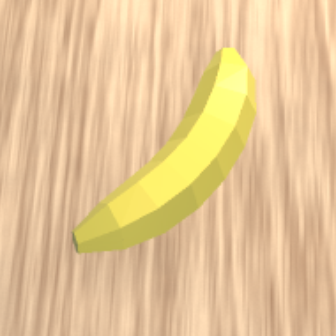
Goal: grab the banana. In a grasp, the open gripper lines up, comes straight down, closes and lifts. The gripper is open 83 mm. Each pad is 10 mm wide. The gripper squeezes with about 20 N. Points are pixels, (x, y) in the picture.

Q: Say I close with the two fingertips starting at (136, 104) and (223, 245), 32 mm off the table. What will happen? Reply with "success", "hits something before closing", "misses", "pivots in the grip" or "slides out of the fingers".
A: misses
